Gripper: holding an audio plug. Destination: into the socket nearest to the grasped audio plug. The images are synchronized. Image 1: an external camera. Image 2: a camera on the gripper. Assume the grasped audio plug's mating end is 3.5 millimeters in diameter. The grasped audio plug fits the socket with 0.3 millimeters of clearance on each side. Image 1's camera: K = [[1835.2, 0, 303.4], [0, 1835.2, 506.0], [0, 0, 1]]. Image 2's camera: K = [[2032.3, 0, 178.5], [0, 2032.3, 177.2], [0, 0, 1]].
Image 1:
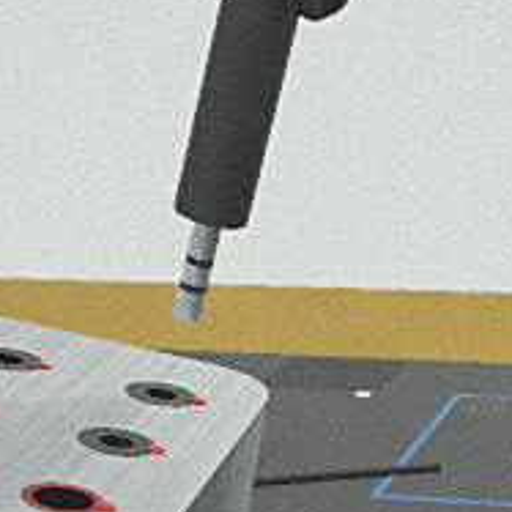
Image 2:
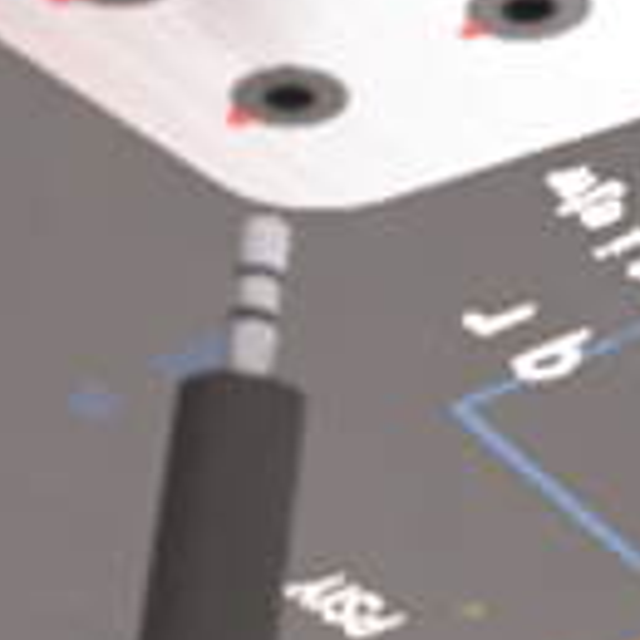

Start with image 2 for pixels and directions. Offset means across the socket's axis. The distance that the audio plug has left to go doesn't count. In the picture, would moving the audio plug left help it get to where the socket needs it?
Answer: No
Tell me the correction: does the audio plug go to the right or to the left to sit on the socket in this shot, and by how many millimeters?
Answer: To the right, 1.6 millimeters
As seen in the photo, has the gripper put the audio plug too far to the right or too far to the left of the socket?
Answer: It has put it too far to the left.
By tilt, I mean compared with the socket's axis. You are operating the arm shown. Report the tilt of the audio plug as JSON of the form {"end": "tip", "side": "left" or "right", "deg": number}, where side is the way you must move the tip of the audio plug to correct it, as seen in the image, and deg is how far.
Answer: {"end": "tip", "side": "left", "deg": 6}
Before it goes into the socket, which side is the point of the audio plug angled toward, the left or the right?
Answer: It's angled toward the right.
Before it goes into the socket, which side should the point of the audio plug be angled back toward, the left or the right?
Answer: It should be angled back toward the left.
